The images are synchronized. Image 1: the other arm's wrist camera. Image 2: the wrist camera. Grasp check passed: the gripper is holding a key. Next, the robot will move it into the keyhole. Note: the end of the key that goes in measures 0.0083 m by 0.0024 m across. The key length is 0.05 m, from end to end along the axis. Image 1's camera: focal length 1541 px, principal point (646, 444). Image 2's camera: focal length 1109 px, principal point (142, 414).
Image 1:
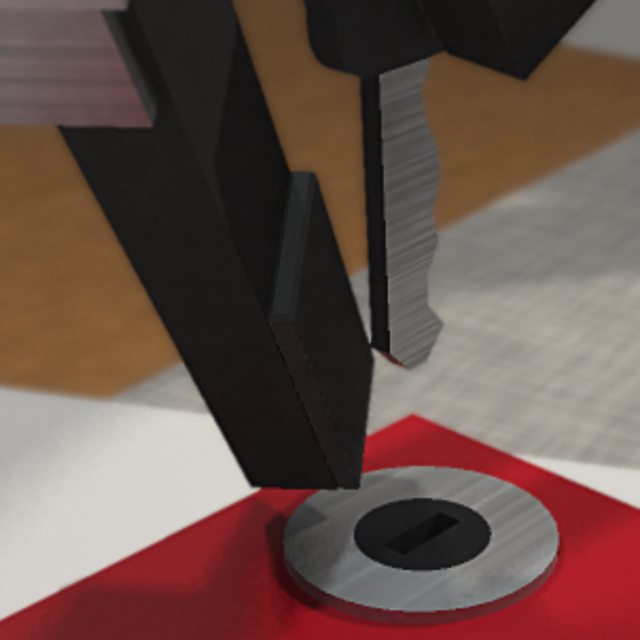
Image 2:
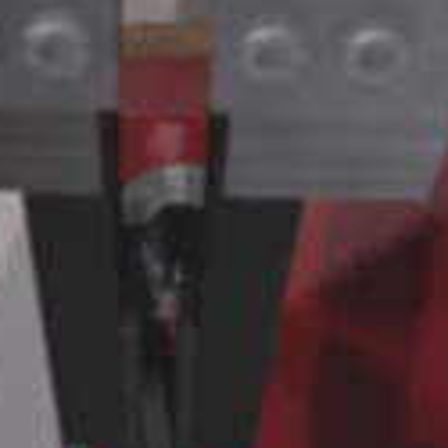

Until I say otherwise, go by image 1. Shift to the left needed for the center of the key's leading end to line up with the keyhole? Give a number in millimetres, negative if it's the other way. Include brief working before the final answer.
Tip at (409, 362), keyhole at (422, 533)
Gap along the axis ≈ 19.8 mm
Pushed straight in, it lands at (409, 533)
Its miss has a component of 13.2 px to the left
Scale that way ≈ 9.67 px/mm
Offset = 13.2 / 9.67 = 1.4 mm
Final answer: -1.4

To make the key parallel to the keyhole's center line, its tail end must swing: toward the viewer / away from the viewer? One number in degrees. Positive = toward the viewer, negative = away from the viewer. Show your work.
Tip at (409, 362)
30 mm back along its center line: (399, 61)
If it were straight, that would be at (409, 58)
The difference has a component of 2.7 px toward the viewer
At about 2.98 px/mm, that's 2.7 / 2.98 = 0.9 mm
Its tail end leans asin(0.9 / 30) = 2° that way, so its tip points away from the viewer
Final answer: -2

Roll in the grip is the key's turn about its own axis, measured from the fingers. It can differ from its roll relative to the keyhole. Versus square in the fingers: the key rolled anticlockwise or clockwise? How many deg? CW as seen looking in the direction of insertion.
7° anticlockwise
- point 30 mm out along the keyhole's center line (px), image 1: (423, 266)
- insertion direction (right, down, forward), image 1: [-0.07, 0.88, 0.48]
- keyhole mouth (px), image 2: (180, 237)
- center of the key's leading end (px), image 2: (171, 281)
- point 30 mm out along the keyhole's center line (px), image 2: (174, 299)
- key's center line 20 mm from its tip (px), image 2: (166, 333)
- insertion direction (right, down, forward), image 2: [0.06, -0.49, 0.87]
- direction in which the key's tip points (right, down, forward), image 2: [0.06, -0.53, 0.85]
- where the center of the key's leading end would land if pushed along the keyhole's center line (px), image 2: (175, 242)
